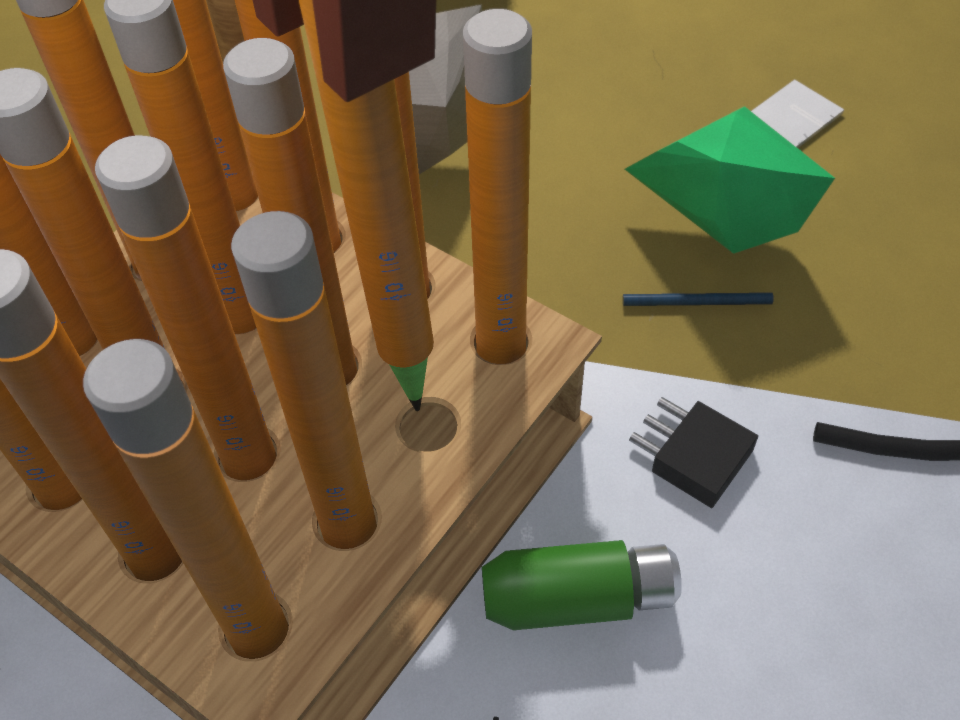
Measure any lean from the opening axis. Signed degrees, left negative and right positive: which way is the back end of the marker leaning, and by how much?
-2°
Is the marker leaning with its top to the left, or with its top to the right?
Top to the left
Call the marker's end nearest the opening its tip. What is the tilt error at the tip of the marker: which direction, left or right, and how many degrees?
Right, 2°
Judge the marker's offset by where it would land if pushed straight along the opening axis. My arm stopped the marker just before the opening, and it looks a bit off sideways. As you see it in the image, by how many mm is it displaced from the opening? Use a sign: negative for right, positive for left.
+2.3 mm
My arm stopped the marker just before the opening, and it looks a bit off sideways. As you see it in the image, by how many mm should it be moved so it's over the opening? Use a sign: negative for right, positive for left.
-2.3 mm
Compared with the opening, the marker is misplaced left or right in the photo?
Left
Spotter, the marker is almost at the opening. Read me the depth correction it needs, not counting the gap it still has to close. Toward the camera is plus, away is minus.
+4.1 mm
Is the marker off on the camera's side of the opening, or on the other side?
the other side
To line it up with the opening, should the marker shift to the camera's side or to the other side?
the camera's side
